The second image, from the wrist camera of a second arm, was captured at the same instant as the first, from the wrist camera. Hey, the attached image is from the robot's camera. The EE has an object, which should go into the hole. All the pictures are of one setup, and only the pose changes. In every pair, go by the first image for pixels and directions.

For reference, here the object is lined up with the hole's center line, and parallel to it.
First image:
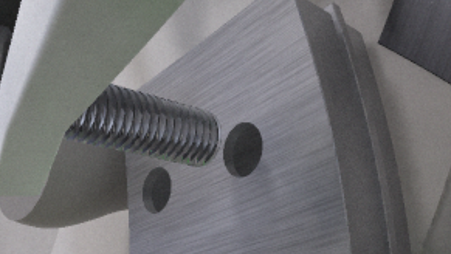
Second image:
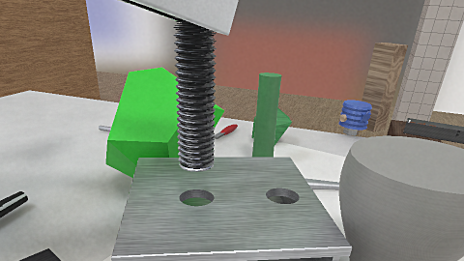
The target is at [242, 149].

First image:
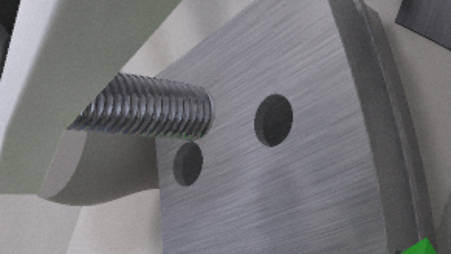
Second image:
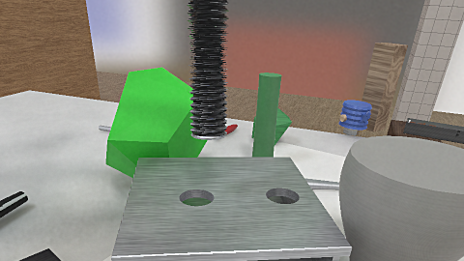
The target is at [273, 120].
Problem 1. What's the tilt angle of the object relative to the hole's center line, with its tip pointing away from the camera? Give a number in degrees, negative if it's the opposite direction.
+4
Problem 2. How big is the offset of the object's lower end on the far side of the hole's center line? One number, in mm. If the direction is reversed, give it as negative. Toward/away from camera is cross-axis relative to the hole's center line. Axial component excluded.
+4

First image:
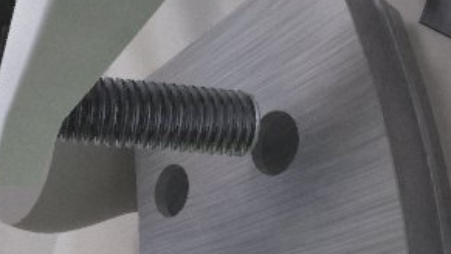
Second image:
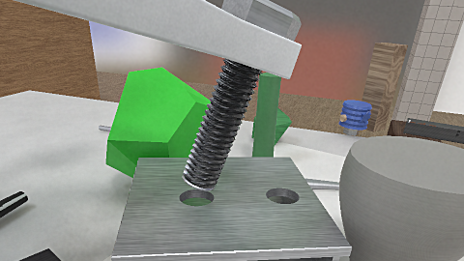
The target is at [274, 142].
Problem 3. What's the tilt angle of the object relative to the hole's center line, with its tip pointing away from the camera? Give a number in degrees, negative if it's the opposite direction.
-17
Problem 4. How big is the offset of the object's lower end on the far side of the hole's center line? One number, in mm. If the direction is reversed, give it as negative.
+2

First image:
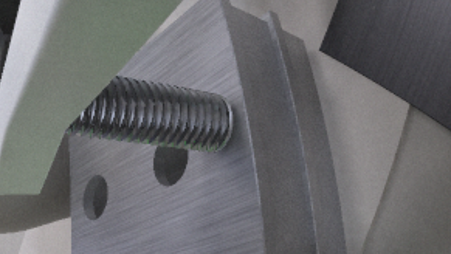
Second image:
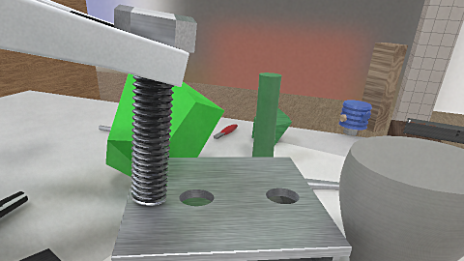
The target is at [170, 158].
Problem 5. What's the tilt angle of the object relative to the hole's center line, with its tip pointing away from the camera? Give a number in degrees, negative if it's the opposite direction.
-5
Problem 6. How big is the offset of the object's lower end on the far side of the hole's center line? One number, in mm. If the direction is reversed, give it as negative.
-18
